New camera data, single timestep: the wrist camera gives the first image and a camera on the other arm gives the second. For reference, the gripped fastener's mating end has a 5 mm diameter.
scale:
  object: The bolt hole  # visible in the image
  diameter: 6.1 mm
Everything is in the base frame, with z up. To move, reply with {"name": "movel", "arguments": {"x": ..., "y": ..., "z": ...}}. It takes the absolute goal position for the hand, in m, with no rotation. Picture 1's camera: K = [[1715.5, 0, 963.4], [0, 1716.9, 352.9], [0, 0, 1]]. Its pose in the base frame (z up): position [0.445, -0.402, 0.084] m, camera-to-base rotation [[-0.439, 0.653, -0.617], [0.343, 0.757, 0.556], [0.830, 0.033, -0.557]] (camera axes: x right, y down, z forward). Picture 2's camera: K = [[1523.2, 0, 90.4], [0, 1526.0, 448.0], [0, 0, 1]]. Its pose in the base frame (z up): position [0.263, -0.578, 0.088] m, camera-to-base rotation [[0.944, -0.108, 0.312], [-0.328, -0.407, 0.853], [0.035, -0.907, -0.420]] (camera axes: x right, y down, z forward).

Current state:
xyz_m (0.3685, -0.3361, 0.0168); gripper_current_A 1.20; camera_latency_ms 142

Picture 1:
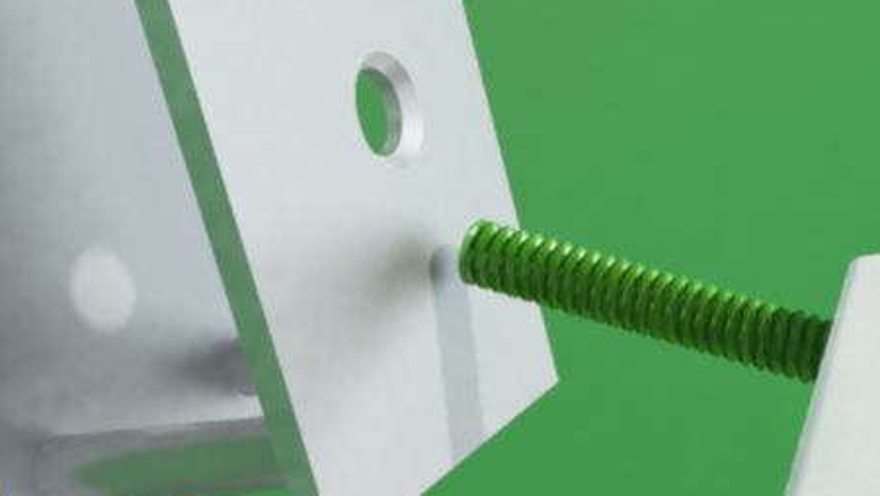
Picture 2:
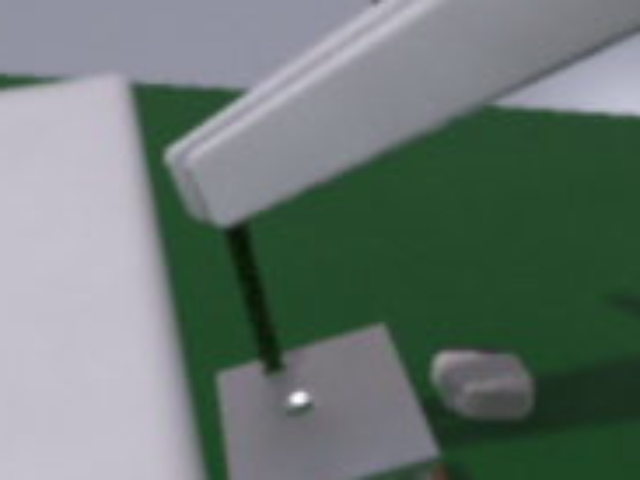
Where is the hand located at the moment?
(0.3685, -0.3361, 0.0168)

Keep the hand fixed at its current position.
{"name": "movel", "arguments": {"x": 0.3685, "y": -0.3361, "z": 0.0168}}
